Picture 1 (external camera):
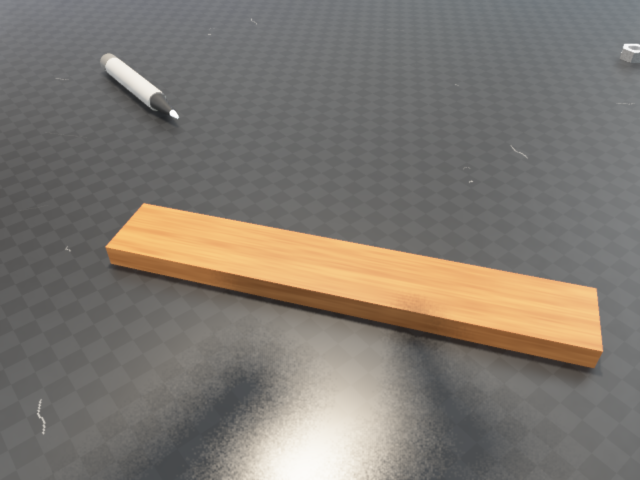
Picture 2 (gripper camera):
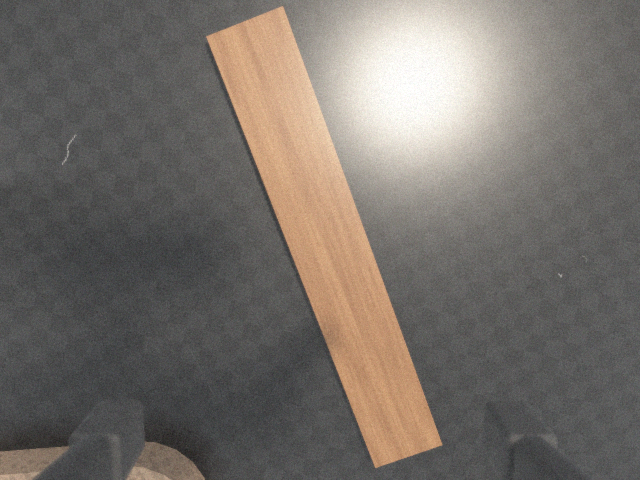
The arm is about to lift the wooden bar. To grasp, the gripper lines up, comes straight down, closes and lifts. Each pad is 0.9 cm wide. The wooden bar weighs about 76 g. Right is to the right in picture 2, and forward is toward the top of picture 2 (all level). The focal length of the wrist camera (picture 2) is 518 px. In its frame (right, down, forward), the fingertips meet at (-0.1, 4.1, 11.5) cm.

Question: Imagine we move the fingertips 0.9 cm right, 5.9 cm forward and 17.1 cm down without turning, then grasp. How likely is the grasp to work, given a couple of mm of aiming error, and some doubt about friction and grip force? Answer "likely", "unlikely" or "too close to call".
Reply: unlikely
